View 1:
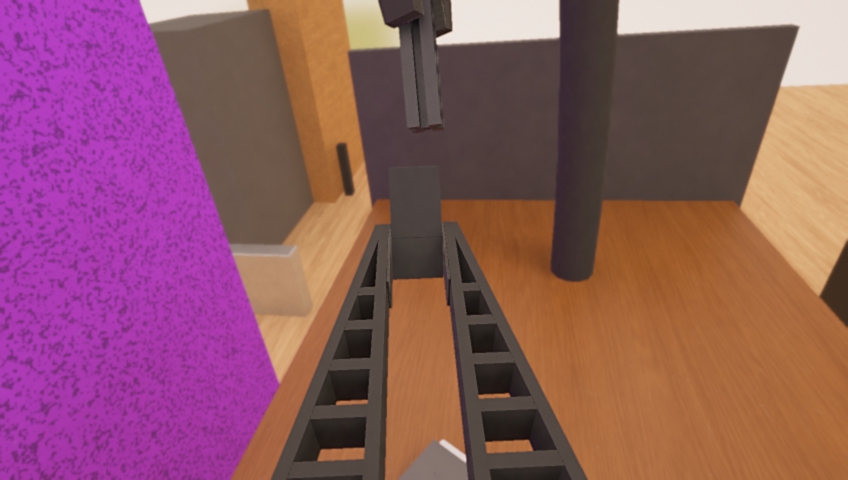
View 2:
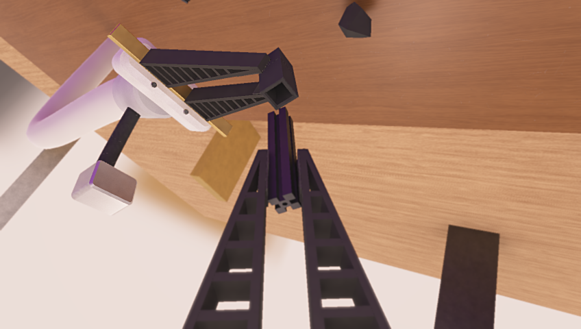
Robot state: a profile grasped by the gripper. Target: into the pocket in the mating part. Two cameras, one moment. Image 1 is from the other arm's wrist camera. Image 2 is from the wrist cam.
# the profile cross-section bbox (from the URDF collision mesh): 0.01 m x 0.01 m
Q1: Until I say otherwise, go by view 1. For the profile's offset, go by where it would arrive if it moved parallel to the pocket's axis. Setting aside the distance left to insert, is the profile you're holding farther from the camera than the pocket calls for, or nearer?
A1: Nearer
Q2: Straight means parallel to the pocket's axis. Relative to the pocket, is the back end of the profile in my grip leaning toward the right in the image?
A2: No
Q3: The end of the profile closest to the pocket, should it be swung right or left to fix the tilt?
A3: It should be swung left.
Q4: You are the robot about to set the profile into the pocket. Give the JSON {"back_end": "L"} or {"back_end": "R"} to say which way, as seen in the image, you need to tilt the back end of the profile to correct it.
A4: {"back_end": "R"}
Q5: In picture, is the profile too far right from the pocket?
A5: Yes
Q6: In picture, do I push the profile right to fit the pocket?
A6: No
